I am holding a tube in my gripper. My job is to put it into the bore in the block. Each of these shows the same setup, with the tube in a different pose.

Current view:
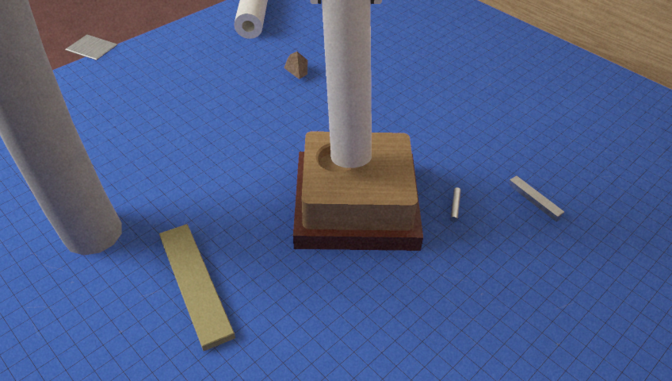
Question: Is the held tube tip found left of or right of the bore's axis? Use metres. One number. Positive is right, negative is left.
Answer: 0.0113

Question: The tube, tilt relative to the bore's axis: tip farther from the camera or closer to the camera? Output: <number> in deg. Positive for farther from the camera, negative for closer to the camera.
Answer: -9

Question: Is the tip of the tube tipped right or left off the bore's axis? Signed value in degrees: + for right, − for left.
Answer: 4

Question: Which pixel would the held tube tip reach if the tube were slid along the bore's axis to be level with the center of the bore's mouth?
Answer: (350, 167)

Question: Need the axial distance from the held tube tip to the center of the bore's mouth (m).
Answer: 0.0124

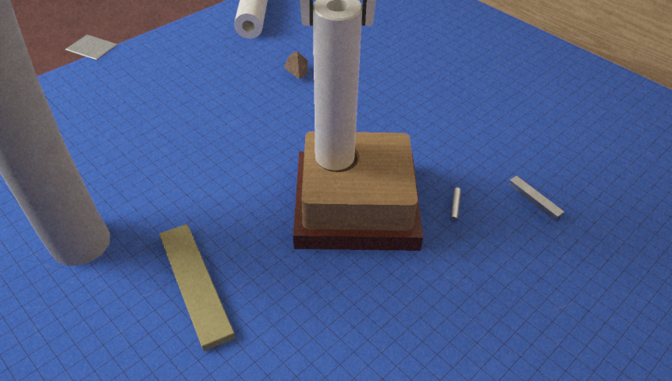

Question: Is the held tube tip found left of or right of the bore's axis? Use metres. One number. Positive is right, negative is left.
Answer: -0.0023

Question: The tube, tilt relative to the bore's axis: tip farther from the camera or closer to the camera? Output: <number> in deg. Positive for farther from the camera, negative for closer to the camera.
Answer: 2

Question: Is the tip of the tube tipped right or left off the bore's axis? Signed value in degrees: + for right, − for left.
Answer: 0

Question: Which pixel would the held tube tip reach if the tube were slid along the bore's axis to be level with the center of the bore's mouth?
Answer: (334, 156)

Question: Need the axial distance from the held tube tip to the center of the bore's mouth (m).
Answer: 0.0007

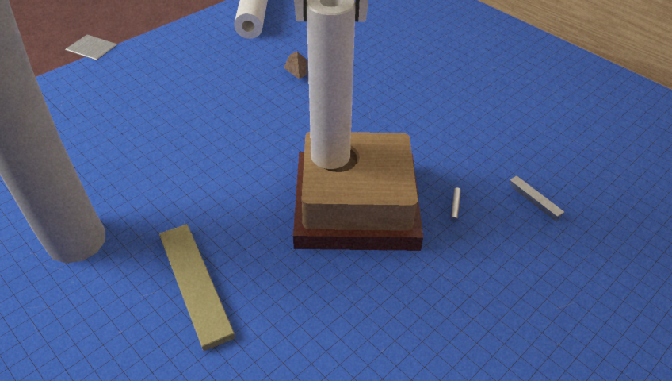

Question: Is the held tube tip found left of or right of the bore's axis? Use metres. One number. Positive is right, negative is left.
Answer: -0.0060

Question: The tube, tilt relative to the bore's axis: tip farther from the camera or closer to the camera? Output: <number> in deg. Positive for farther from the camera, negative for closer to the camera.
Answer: 0

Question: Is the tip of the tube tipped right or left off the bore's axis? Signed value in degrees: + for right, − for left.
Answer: 1

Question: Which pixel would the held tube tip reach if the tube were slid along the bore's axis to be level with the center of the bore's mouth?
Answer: (330, 155)

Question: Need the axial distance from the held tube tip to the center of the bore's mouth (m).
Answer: 0.0003

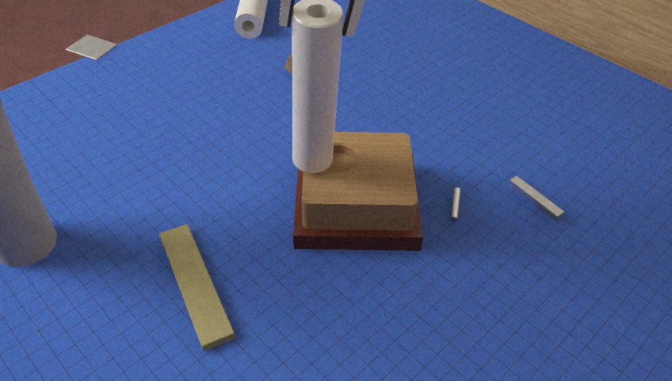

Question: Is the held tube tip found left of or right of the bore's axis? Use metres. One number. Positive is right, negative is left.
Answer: -0.0209

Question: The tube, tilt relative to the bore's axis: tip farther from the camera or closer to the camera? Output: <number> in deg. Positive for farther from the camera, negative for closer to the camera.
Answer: 5

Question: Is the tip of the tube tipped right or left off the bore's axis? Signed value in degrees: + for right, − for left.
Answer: -2

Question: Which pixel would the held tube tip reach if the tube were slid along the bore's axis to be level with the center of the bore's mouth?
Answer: (312, 163)

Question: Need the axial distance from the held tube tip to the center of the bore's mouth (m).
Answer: 0.0058

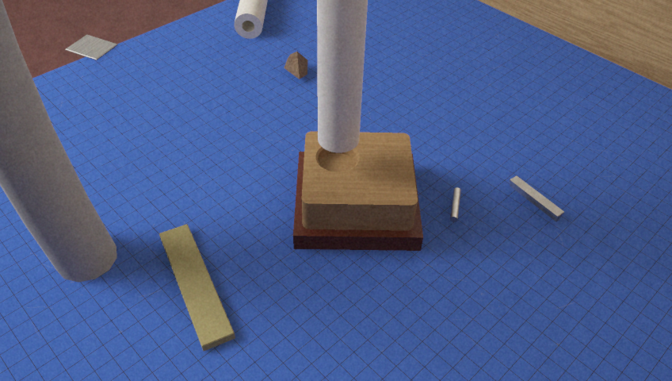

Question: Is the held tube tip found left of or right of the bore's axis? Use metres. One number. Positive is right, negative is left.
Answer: 0.0003

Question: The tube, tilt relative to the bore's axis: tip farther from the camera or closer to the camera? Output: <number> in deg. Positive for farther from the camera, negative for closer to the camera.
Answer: 0

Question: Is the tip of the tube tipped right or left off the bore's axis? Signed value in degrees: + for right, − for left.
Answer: 0

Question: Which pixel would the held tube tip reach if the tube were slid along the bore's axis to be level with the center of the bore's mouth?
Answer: (337, 163)

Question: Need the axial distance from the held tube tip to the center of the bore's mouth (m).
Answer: 0.0275

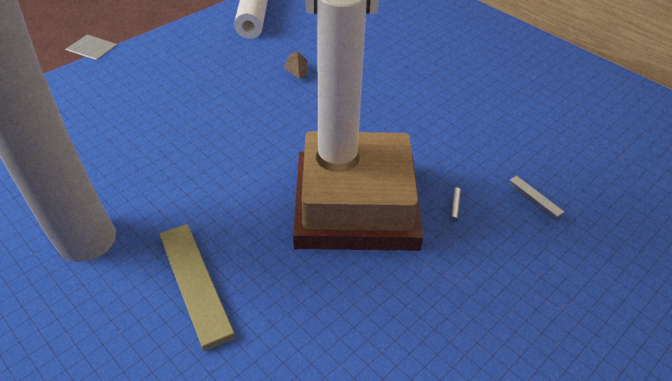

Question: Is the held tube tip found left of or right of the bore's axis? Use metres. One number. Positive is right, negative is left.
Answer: 0.0000

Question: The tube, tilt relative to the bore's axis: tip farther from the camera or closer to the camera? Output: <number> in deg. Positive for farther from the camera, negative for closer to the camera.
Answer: 0

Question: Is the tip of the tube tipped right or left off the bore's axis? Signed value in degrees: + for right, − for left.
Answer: 0

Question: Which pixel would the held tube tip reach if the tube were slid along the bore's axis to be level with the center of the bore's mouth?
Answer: (337, 156)

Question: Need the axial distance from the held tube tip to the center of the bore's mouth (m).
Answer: 0.0075

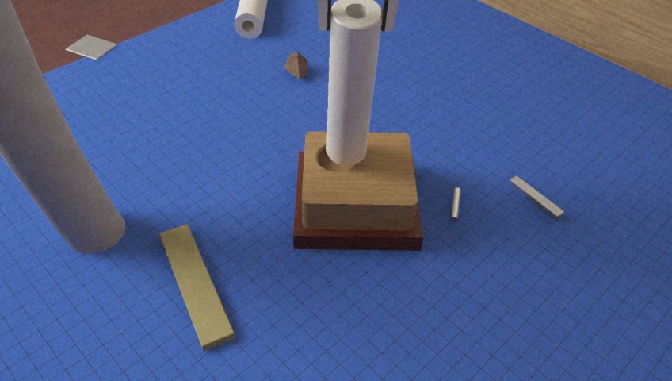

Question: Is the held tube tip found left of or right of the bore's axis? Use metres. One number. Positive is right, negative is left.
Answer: 0.0072

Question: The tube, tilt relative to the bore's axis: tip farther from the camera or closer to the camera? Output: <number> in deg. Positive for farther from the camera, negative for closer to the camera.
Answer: 9

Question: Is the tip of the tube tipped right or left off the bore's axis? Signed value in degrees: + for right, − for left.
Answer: -1

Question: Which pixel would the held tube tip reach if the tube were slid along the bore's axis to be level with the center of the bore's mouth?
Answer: (346, 157)

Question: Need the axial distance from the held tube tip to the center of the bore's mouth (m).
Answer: 0.0088

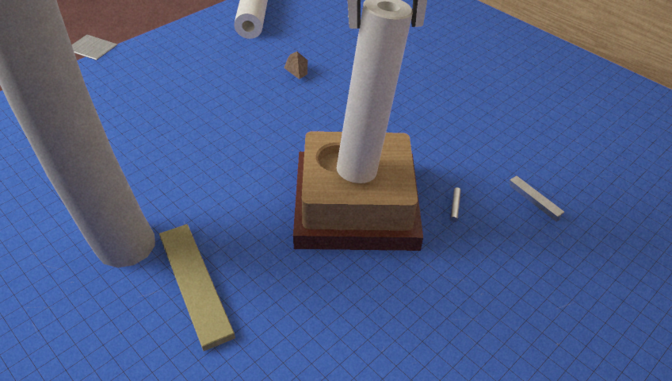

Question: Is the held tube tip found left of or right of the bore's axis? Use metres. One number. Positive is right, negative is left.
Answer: 0.0162

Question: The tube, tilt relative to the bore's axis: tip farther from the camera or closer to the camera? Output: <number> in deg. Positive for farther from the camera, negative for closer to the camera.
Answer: -5

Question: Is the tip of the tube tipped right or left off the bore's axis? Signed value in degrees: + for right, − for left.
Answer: -6

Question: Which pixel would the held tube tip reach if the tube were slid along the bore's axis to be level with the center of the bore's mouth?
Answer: (356, 173)

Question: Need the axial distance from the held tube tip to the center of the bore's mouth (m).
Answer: 0.0048
